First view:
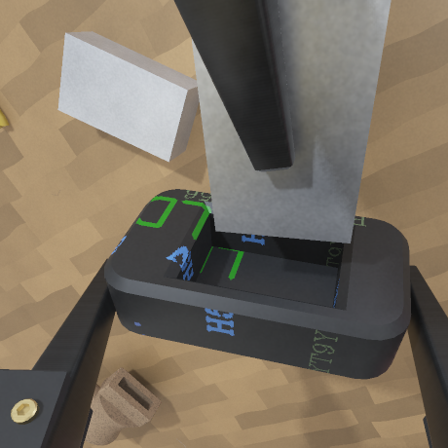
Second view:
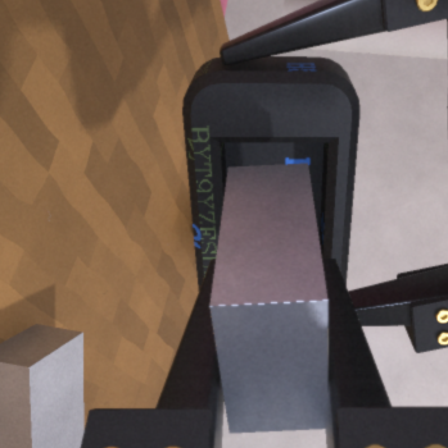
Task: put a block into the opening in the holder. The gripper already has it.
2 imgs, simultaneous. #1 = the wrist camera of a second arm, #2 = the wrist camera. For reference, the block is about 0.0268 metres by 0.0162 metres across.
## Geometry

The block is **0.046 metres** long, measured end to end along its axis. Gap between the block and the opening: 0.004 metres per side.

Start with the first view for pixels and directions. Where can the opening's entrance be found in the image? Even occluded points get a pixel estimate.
(266, 248)
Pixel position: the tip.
(286, 212)
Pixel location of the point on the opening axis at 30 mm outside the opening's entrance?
(272, 123)
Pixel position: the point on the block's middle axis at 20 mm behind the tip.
(289, 121)
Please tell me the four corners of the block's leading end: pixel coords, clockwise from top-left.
(232, 186), (352, 195), (350, 243), (215, 231)
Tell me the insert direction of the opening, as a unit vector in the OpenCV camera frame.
[-0.02, 0.70, 0.71]
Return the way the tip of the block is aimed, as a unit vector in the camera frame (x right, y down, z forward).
[0.03, 0.70, 0.71]
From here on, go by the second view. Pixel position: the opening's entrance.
(274, 217)
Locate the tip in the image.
(271, 222)
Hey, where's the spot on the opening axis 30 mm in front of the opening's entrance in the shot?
(275, 287)
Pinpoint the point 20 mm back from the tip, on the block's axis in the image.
(272, 275)
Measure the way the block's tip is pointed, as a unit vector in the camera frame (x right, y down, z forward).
[-0.02, -0.58, 0.81]
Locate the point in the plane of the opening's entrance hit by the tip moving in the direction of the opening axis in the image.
(271, 202)
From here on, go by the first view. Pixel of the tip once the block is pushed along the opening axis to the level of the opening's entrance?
(283, 249)
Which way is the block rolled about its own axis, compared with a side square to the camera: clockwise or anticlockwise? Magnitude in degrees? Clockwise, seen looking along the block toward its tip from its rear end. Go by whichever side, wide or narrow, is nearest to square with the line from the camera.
6° clockwise
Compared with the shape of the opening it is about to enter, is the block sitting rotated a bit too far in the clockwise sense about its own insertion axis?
No
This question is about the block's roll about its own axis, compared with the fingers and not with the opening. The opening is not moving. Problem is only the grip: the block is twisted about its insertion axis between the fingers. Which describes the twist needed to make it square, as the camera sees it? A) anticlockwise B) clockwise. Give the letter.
B
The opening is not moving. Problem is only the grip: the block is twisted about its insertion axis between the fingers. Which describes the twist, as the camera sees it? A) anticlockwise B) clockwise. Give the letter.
A
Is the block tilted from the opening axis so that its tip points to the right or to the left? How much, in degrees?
3° right
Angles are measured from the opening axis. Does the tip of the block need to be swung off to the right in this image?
No.
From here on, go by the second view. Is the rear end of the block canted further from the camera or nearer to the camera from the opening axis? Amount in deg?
3° further
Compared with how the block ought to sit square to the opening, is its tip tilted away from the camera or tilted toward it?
Toward it
